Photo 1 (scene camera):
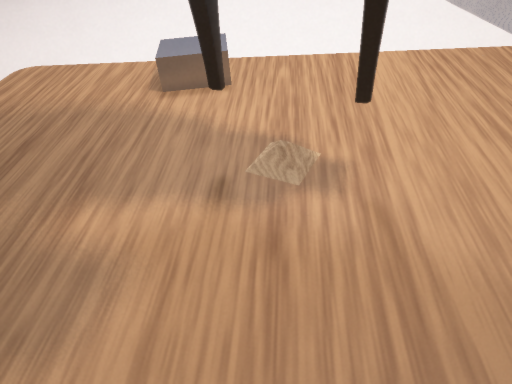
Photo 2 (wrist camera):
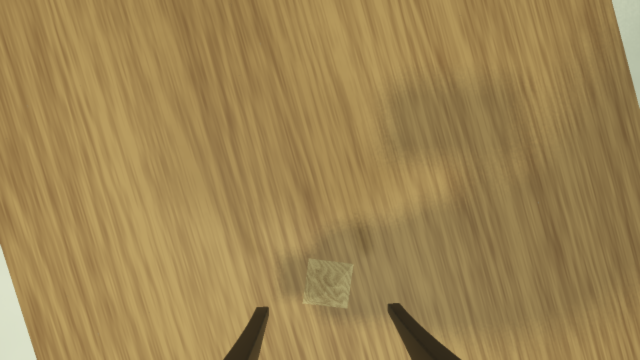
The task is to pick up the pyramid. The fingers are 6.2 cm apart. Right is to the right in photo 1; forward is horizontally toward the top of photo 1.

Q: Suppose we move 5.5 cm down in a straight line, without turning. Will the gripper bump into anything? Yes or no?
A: Yes
